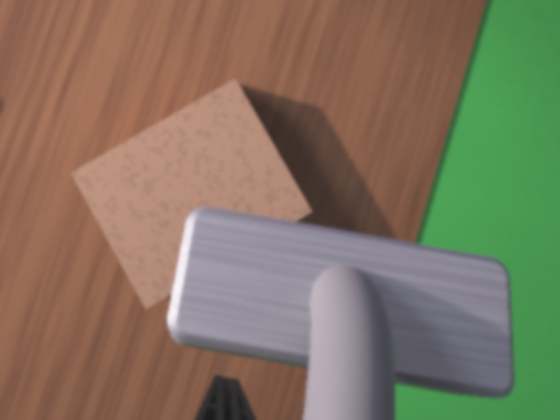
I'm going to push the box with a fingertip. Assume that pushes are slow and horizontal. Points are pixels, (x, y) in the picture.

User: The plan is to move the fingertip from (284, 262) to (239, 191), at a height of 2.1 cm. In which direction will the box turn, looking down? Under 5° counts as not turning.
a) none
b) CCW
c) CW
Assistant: b

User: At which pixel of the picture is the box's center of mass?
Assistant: (192, 188)

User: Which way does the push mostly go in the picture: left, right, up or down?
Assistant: up
